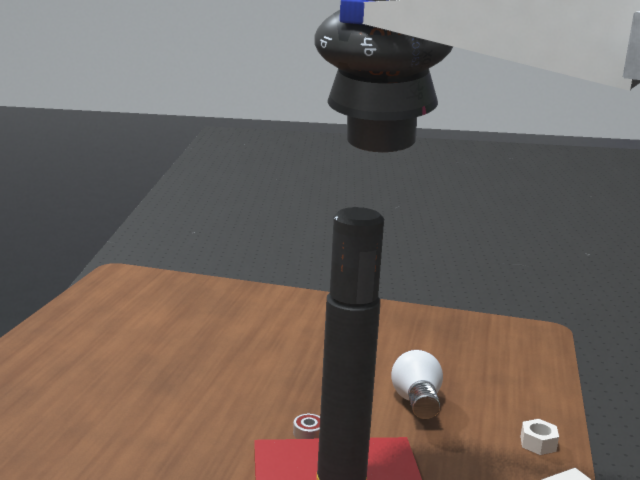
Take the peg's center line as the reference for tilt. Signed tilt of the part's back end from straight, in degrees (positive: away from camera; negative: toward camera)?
-10°

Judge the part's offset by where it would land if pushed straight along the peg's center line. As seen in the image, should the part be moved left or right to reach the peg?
Left

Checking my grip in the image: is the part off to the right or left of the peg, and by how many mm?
Right, 7.5 mm

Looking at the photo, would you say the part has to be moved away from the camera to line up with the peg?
No

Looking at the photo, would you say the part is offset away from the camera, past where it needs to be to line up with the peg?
Yes

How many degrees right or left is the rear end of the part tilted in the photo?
2° left.

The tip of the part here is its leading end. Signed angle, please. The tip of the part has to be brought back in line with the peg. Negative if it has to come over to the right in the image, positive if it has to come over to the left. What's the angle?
2°
